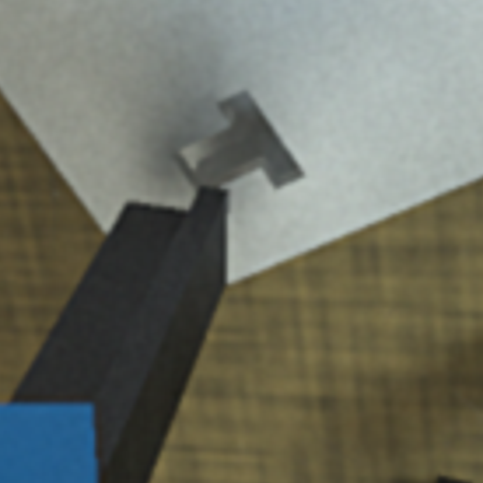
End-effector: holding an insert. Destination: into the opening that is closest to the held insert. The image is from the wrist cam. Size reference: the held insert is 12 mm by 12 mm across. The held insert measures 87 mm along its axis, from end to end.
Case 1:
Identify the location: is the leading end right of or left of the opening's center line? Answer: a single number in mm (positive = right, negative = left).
-3.6

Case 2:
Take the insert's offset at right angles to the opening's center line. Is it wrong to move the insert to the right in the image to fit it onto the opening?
No

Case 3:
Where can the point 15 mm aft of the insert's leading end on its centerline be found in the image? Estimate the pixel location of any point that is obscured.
(139, 304)

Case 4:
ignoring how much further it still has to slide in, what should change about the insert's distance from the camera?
make it closer

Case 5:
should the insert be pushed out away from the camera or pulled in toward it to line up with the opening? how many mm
pulled in toward the camera, 7.9 mm

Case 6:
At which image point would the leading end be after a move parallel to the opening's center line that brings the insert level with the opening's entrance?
(185, 199)

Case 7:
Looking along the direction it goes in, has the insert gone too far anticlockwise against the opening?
No

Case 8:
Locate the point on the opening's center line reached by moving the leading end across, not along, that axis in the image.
(222, 182)

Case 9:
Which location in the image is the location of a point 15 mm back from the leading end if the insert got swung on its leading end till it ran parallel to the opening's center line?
(150, 317)

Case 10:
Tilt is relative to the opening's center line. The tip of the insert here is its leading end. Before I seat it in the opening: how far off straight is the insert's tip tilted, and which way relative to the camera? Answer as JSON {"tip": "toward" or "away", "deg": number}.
{"tip": "away", "deg": 4.1}

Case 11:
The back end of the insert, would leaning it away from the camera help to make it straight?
Yes

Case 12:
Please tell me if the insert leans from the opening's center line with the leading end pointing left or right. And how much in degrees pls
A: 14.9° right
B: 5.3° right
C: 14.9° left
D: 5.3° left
B

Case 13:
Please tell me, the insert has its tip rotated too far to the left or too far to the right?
Too far to the right.

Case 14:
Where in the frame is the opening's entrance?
(230, 154)
